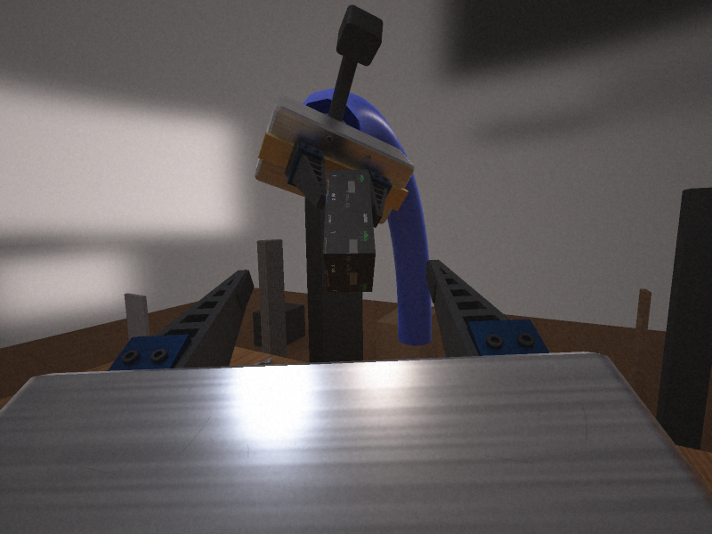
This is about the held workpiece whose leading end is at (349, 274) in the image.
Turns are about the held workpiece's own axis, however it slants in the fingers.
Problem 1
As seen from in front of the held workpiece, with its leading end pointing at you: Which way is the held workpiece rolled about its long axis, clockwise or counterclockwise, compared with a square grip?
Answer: counterclockwise
